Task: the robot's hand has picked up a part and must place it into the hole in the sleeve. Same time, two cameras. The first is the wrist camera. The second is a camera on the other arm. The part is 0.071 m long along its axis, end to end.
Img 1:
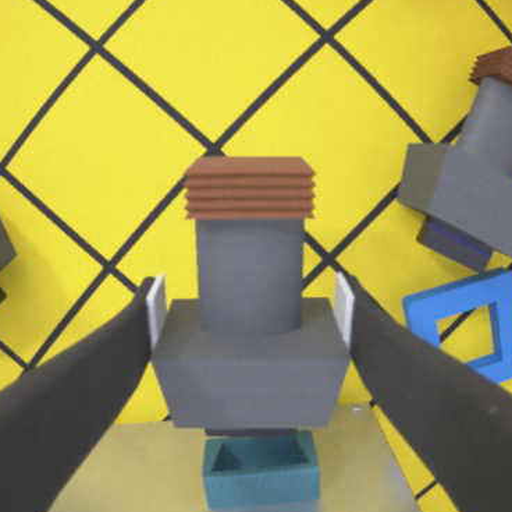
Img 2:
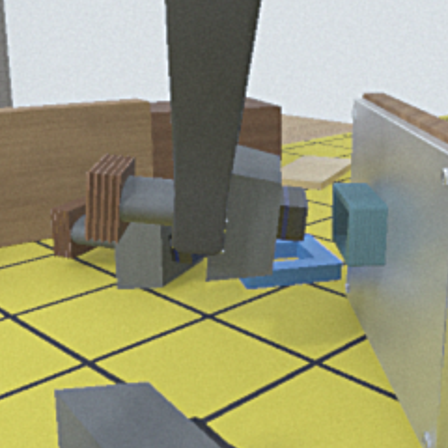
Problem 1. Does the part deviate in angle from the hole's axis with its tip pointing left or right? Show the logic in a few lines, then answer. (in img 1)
Tip at [251, 423]
50 mm back along its center line: [250, 249]
If it were straight, that would be at [232, 245]
The difference has a component of 16.5 px right
At about 4.16 px/mm, that's 16.5 / 4.16 = 4.0 mm
Its rear end leans asin(4.0 / 50) = 5° that way, so its tip points left
Answer: left
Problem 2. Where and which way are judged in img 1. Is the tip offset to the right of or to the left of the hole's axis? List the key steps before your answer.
Tip at [251, 423], hole at [259, 452]
Gap along the axis ≈ 12.4 mm
Pushed straight in, it lands at [255, 459]
Its miss has a component of 5.0 px left
Scale that way ≈ 3.4 px/mm
Offset = 5.0 / 3.4 = 1.5 mm
Answer: left
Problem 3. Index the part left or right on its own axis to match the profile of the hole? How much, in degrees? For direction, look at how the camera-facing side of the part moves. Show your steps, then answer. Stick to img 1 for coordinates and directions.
Across its tip, its midline runs from [209, 423] to [292, 423]
Matched to the hole, that would run from [209, 424] to [292, 422]
So it's rolled about 2° left
Answer: right, 2 deg
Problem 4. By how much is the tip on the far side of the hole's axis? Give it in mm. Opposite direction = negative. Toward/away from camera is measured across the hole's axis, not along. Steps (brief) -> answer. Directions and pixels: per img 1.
Img 1: tip at [251, 423], hole at [259, 452]
Img 2: tip at [304, 215], hole at [340, 222]
Let g be the gap along the axis, d the offset away from img 1's camera, and s the offset to the right in img 1
s ≈ -1.5 mm
In img 1 it looks 8.3 mm out along the axis: 0.83 g + 0.56 d = 8.3
In img 2 it looks -2.9 mm across the axis (down is positive): 0.96 d - 0.27 s = -2.9
Solving: g = 12.3 mm, d = -3.4 mm
Answer: -3.4
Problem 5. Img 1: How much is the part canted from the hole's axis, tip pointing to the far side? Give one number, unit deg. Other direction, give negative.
5
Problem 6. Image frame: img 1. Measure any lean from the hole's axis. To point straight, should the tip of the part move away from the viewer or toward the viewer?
toward
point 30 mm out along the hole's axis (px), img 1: [250, 360]
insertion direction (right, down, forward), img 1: [0.09, 0.94, 0.33]
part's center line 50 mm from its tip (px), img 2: [156, 201]
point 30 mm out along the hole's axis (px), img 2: [252, 224]
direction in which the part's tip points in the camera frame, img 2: [1.00, 0.09, 0.02]
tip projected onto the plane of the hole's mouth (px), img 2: [341, 214]
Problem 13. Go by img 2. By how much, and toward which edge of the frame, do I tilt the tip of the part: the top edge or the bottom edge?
6° toward the top edge
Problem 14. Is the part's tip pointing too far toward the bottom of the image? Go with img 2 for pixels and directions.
Yes
